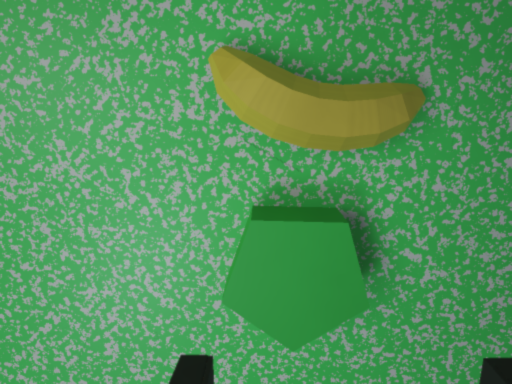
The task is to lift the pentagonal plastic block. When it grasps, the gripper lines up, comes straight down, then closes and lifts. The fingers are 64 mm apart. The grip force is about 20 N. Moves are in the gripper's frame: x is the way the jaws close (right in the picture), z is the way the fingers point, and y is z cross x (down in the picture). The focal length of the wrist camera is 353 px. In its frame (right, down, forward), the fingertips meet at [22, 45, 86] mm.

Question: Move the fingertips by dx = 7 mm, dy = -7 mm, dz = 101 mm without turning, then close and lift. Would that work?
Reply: No

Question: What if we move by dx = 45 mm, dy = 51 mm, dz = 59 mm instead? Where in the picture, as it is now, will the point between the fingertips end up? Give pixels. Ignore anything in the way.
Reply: [411, 377]
